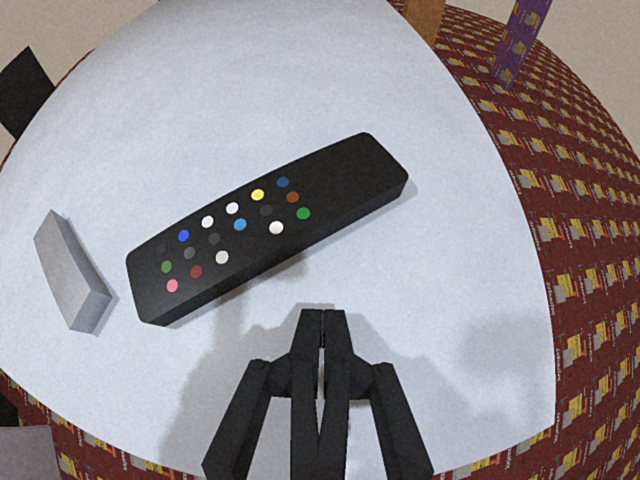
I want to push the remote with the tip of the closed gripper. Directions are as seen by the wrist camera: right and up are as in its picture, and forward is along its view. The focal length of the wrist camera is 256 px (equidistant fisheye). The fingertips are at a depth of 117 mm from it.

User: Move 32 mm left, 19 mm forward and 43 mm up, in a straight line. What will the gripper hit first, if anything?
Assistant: The remote

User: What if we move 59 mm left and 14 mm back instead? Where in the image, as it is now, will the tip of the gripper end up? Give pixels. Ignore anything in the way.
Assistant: [192, 321]
